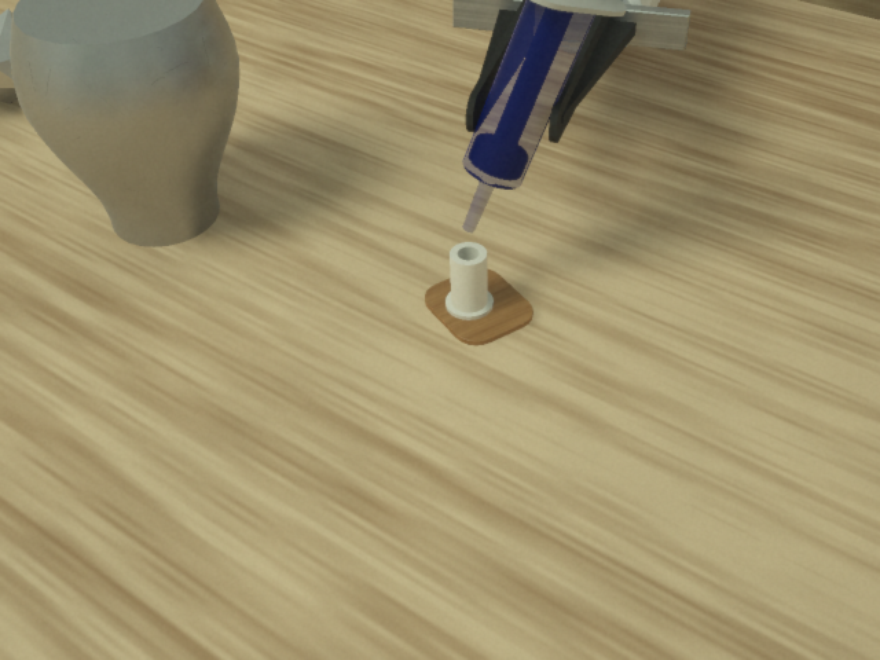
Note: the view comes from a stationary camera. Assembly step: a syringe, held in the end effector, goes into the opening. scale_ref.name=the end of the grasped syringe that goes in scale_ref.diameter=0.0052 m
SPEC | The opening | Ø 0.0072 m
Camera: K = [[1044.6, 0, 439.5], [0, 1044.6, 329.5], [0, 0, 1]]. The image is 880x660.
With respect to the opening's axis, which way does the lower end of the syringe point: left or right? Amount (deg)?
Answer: 21° left
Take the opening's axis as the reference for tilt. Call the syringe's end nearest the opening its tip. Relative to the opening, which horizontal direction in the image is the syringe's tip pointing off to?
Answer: Left
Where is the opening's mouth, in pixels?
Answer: (468, 253)
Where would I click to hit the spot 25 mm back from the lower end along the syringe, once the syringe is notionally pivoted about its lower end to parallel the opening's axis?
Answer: (466, 165)
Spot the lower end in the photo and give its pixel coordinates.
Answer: (468, 229)
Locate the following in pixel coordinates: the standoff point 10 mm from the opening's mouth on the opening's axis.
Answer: (467, 228)
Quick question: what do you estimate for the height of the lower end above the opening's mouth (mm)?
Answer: 2.9
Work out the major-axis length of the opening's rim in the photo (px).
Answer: 22
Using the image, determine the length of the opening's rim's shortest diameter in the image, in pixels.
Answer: 14
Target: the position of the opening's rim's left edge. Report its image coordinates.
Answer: (457, 253)
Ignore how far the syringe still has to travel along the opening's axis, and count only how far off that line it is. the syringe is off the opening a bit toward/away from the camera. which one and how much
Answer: away, 9.4 mm
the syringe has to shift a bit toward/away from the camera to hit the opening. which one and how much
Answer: toward, 9.4 mm
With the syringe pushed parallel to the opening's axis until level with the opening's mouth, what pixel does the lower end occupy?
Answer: (468, 236)
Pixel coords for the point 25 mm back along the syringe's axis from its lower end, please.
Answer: (495, 164)
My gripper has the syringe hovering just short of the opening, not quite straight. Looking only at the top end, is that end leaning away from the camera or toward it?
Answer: Away from the camera.
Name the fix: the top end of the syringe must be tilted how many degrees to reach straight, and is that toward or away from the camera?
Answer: 6 degrees toward the camera
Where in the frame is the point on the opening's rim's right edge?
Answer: (479, 253)
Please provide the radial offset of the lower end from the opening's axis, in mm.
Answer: 9.4
